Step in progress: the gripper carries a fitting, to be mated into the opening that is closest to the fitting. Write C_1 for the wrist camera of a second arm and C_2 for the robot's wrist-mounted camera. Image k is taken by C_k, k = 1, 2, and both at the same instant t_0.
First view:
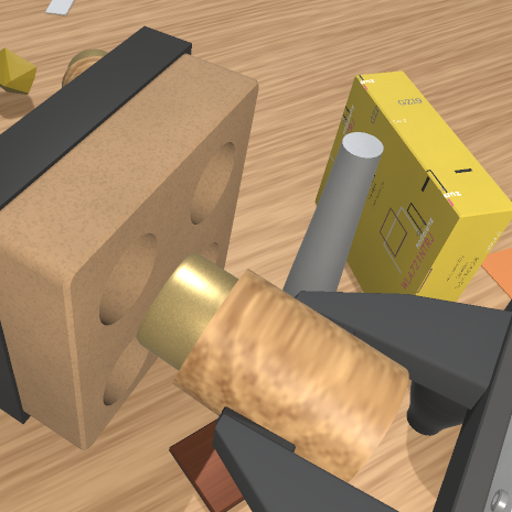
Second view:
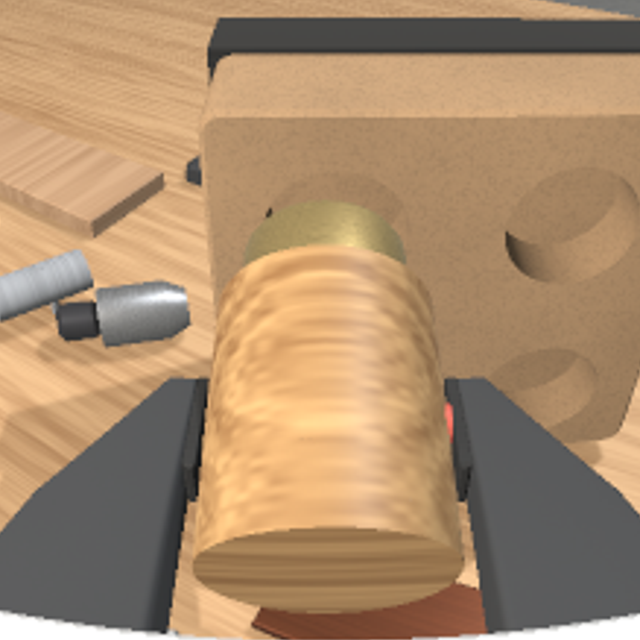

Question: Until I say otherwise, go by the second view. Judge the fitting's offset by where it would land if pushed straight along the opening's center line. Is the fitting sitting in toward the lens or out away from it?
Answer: in

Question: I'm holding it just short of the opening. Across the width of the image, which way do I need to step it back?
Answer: To the right.

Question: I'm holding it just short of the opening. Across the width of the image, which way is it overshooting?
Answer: To the left.

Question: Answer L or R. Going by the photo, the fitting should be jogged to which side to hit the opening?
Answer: R

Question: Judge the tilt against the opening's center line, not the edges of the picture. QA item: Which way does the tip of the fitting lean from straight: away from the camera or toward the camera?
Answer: The tip leans 10.5° toward the camera.
